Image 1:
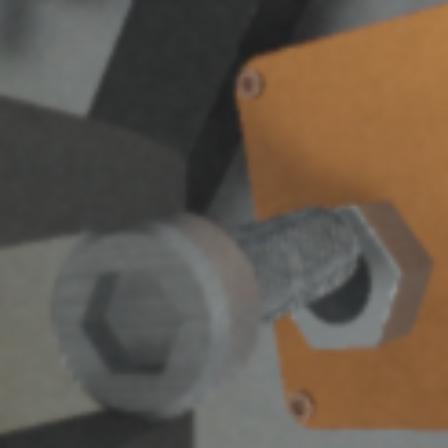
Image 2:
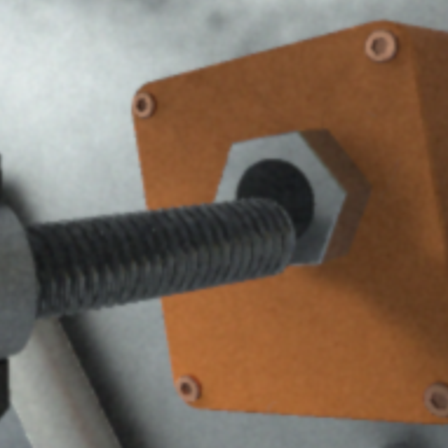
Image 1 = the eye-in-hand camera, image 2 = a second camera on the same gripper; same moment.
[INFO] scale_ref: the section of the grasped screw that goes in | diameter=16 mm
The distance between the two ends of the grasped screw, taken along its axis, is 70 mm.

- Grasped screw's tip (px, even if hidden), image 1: (320, 247)
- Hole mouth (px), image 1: (332, 279)
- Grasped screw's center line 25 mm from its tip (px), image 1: (270, 267)
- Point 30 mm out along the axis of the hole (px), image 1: (230, 306)
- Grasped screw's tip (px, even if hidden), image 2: (267, 236)
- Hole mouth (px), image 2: (273, 201)
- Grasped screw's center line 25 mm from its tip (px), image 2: (166, 251)
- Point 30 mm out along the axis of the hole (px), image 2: (188, 218)
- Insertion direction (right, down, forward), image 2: [0.65, -0.07, 0.75]
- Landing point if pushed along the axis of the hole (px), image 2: (275, 233)
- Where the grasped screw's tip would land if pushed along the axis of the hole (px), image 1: (330, 245)
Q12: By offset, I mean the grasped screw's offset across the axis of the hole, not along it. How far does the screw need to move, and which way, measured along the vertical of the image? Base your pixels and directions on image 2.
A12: 6.3 mm toward the top
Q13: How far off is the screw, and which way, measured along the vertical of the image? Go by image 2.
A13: 6.3 mm toward the bottom
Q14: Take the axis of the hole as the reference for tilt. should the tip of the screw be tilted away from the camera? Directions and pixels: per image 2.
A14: yes
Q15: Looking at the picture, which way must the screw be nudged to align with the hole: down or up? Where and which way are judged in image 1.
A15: Down
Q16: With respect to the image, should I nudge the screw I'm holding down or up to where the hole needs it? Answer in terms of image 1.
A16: down
